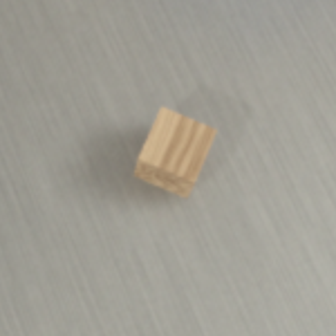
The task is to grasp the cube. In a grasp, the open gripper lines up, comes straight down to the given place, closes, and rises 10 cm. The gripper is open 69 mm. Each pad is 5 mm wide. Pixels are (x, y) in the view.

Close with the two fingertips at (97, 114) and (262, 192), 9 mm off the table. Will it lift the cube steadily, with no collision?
Yes
